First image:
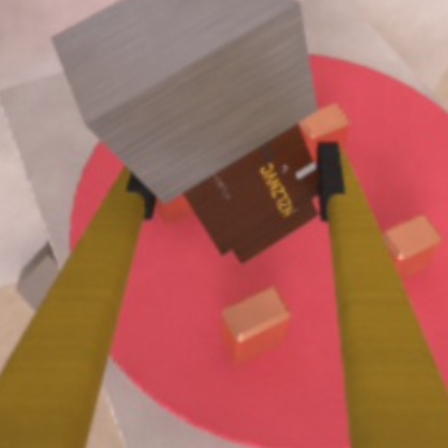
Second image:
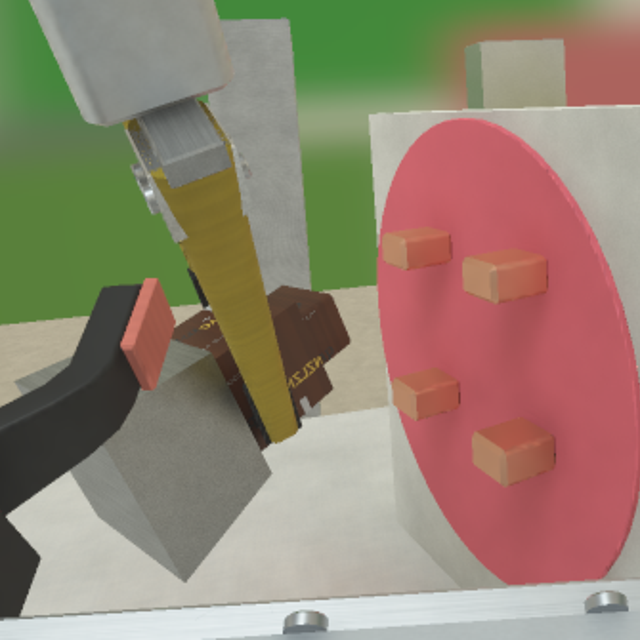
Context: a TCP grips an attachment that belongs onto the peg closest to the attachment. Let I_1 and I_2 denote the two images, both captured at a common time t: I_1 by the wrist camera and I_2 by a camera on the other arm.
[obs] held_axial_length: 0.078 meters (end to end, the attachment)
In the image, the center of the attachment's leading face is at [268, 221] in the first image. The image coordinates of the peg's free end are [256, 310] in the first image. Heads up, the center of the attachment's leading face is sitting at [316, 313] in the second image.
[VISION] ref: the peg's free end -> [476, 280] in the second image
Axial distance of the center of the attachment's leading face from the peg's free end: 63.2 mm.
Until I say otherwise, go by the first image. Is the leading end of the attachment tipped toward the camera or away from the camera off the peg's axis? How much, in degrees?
7 deg toward

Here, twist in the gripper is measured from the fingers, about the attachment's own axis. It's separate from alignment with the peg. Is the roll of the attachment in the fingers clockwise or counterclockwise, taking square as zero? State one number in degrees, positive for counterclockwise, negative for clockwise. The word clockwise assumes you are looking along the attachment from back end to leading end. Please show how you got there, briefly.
Across its leading end, its midline runs from [229, 245] to [306, 197]
Square in the fingers, that would run from [226, 231] to [311, 211]
So it's rolled about 26° counterclockwise
So: 26

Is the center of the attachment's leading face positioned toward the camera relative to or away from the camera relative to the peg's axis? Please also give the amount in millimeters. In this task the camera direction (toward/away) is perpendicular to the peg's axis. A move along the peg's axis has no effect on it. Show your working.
The first image: leading end at [268, 221], peg at [256, 310]
The second image: leading end at [316, 313], peg at [476, 280]
Let g be the gap along the axis, d the offset away from the first image's camera, and s the offset to the right in the first image
s ≈ -0.1 mm
In the first image it looks 26.8 mm out along the axis: 0.42 g + 0.91 d = 26.8
In the second image it looks 54.9 mm out along the axis: 0.87 g + 0.39 d + 0.31 s = 54.9
Solving: g = 63.0 mm, d = 0.4 mm
So: 0.4 mm away

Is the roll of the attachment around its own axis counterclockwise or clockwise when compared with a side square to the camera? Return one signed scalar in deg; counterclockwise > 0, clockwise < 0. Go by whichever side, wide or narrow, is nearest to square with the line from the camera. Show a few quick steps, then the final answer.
Across its leading end, its midline runs from [229, 245] to [306, 197]
Square to the camera, that would run from [228, 243] to [307, 200]
So it's rolled about 5° counterclockwise
So: 5

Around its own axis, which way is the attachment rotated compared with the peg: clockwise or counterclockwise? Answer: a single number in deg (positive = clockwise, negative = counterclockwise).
2
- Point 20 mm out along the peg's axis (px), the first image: [260, 285]
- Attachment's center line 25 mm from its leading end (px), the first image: [239, 167]
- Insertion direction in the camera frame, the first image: [-0.07, 0.69, 0.72]
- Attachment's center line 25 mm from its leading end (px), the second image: [256, 357]
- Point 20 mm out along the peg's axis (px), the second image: [429, 289]
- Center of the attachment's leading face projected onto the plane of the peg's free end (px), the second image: [476, 281]
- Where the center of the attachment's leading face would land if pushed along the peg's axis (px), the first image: [256, 309]

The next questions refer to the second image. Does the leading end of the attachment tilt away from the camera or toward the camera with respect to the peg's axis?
Away
